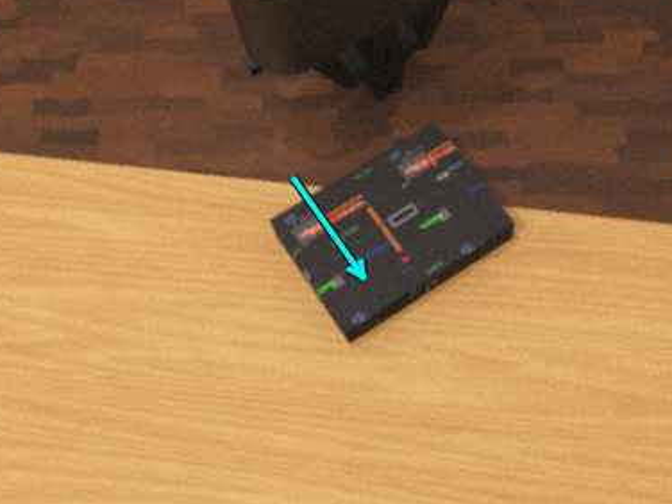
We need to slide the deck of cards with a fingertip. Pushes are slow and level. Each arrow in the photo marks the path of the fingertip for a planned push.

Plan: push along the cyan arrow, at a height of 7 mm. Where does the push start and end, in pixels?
From (293, 178) to (363, 276)

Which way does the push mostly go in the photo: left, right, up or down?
down

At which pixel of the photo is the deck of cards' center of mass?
(392, 229)

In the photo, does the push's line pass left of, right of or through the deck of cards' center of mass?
Left of it

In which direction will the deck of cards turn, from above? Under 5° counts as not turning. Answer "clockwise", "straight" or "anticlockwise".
anticlockwise
